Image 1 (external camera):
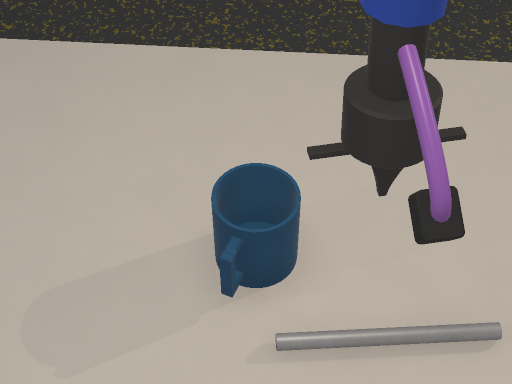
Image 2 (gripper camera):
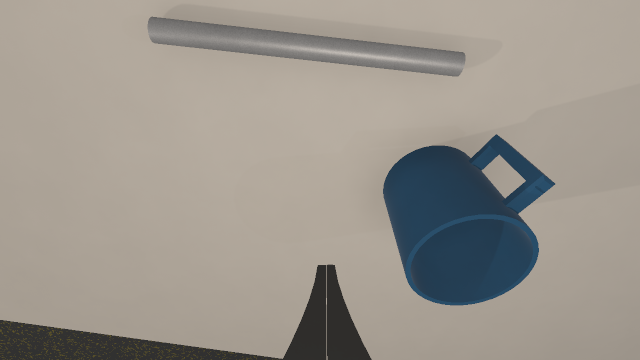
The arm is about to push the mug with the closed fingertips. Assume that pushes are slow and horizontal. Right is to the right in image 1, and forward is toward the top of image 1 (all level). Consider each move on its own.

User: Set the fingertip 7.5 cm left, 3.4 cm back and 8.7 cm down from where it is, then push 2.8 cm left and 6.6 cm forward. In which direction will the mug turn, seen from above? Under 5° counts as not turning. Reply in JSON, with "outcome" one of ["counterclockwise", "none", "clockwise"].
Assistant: {"outcome": "none"}

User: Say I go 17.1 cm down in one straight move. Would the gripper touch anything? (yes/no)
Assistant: yes

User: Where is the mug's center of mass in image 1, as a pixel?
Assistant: (253, 234)
